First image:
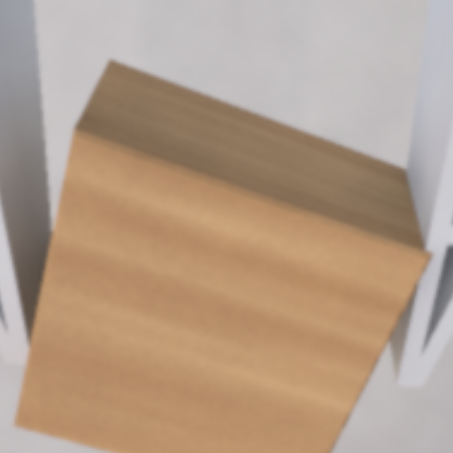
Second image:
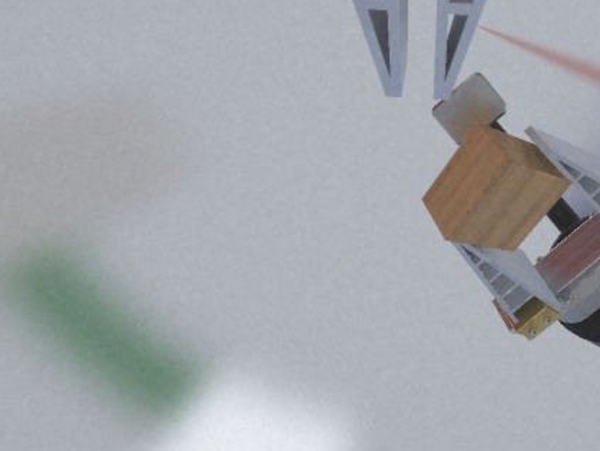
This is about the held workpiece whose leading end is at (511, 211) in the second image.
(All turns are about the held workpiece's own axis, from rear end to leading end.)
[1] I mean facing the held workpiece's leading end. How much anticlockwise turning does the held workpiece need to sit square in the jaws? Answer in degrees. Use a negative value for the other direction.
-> -16
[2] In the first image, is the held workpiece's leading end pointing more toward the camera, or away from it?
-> away
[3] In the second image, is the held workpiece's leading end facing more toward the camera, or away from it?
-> toward
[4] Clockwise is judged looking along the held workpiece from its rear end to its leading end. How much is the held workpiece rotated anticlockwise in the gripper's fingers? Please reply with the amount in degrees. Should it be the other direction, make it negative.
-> -16
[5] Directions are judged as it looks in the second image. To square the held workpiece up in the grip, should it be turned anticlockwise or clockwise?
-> clockwise
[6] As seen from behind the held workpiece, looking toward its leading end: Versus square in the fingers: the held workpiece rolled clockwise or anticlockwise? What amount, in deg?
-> 16 degrees clockwise
